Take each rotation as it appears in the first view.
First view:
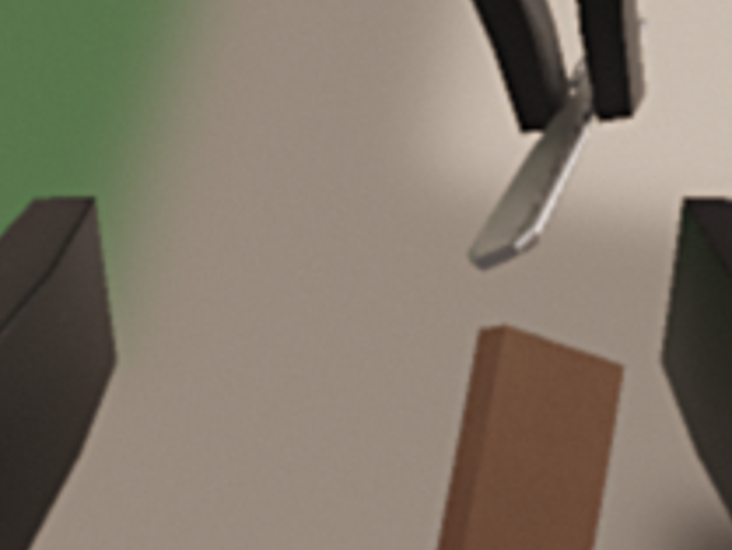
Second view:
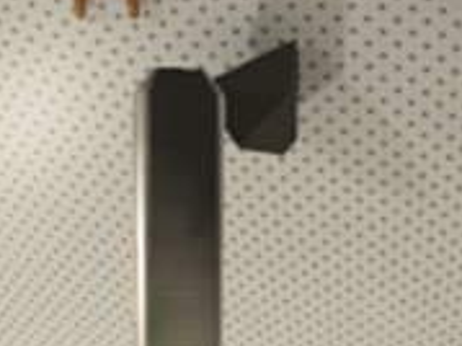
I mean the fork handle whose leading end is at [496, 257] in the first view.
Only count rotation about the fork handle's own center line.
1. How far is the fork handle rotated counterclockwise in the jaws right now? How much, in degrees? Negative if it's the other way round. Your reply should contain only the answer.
17
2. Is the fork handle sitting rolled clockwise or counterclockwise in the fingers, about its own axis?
counterclockwise
